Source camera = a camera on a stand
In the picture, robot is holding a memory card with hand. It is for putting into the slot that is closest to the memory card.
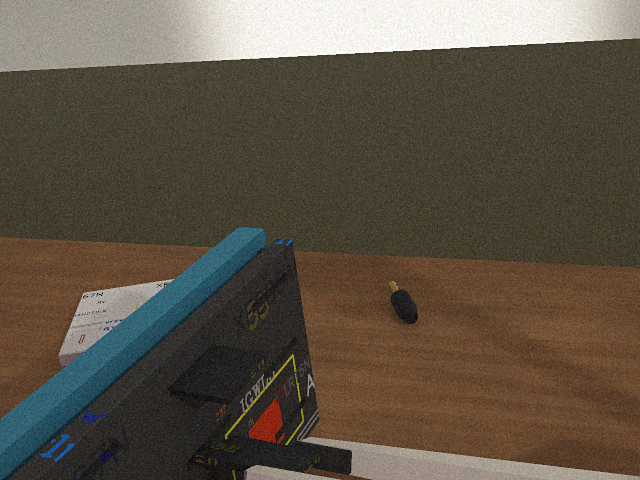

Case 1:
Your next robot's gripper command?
Twist the memory card 24° counterclockwise, as seen from its tail end. Shift the memory card 1.4 mm up in the image and 2.1 mm closer to the camera. Then guide it straight in.
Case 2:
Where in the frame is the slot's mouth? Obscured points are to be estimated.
[209, 441]
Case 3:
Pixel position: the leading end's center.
[215, 447]
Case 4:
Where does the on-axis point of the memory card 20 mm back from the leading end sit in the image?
[271, 459]
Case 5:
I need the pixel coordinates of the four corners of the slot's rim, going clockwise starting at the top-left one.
[229, 412], [231, 421], [188, 472], [186, 463]
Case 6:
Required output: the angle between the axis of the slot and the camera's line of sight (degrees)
59
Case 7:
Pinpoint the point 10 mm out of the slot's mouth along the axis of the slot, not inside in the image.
[237, 447]
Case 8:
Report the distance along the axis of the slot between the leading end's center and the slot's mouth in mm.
1.1 mm
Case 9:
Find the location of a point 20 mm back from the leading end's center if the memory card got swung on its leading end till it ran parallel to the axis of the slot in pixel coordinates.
[271, 459]
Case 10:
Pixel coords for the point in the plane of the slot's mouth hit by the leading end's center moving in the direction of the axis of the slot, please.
[212, 446]
